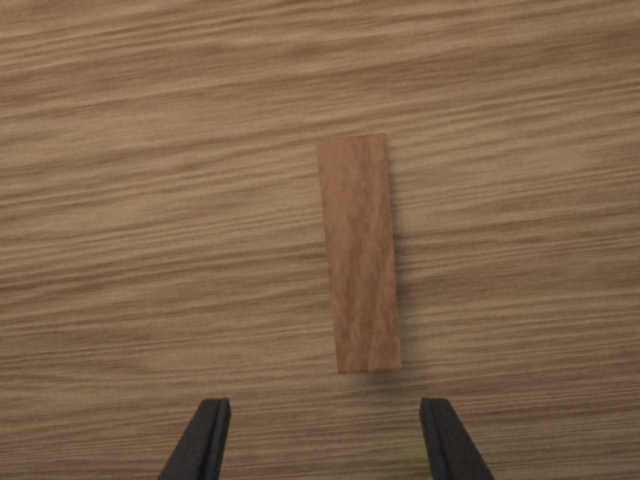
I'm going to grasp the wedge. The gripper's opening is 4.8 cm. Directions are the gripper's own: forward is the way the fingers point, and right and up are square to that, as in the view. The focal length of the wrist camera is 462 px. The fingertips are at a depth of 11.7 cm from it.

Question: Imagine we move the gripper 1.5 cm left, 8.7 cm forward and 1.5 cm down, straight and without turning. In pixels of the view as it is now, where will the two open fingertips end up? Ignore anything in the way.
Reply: [232, 258] and [344, 257]

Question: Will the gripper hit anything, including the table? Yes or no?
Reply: No
